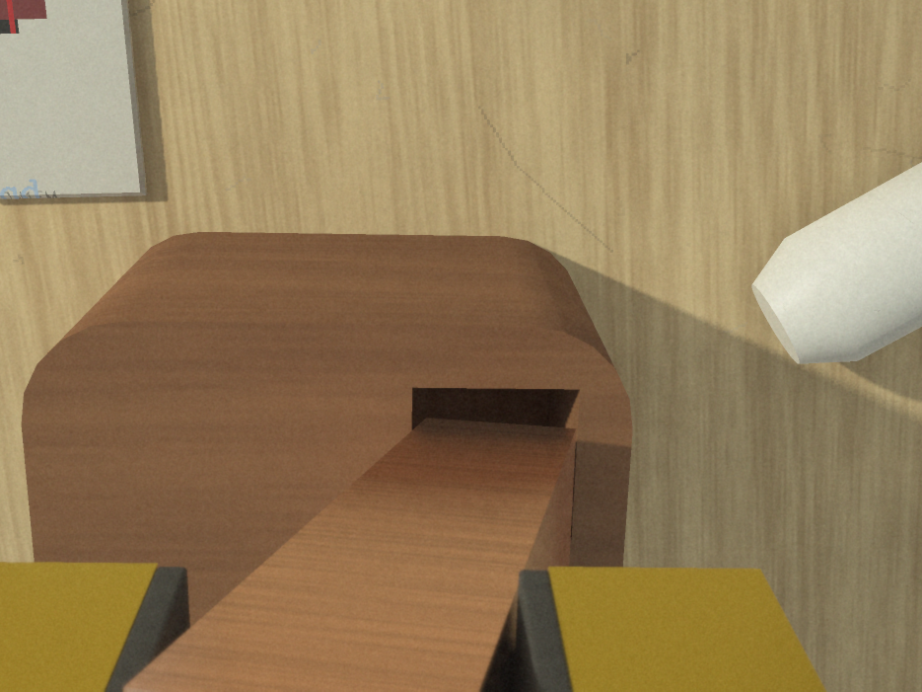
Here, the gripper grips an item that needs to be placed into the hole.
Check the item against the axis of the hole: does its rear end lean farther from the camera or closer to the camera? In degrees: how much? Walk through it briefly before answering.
Tip at [497, 495]
30 mm back along its center line: [448, 584]
If it were straight, that would be at [521, 654]
The difference has a component of 72.4 px closer to the camera
At about 10.59 px/mm, that's 72.4 / 10.59 = 6.8 mm
Its rear end leans asin(6.8 / 30) = 13° that way, so its tip points farther from the camera
=> 13° closer
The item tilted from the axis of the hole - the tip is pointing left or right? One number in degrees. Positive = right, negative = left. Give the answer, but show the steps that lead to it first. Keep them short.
Tip at [497, 495]
30 mm back along its center line: [448, 584]
If it were straight, that would be at [521, 654]
The difference has a component of 61.4 px left
At about 12.03 px/mm, that's 61.4 / 12.03 = 5.1 mm
Its rear end leans asin(5.1 / 30) = 10° that way, so its tip points right
=> 10
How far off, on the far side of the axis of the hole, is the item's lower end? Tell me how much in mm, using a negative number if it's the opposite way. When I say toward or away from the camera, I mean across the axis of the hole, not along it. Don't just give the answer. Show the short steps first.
Tip at [497, 495], hole at [493, 465]
Gap along the axis ≈ 4.9 mm
Pushed straight in, it lands at [495, 476]
Its miss has a component of 11.0 px farther from the camera
Scale that way ≈ 8.14 px/mm
Offset = 11.0 / 8.14 = 1.4 mm
=> 1.4
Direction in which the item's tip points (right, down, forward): [0.17, -0.09, 0.98]
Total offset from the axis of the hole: 1.3 mm
